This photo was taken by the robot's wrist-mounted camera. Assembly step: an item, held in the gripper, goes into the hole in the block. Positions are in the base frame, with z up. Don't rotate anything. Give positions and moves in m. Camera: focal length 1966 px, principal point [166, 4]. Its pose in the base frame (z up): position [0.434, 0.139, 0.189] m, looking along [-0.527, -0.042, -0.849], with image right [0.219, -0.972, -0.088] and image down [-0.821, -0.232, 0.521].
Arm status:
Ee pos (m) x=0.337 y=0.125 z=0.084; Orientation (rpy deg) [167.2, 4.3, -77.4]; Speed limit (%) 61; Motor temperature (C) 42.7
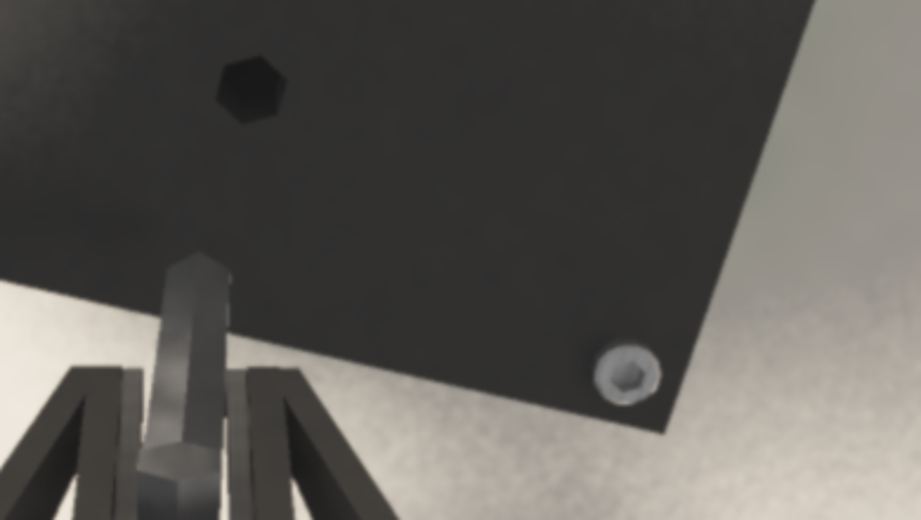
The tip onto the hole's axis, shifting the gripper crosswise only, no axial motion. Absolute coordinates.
x=0.352 y=0.124 z=0.080

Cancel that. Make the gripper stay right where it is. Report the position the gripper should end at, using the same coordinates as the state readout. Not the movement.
x=0.337 y=0.125 z=0.084
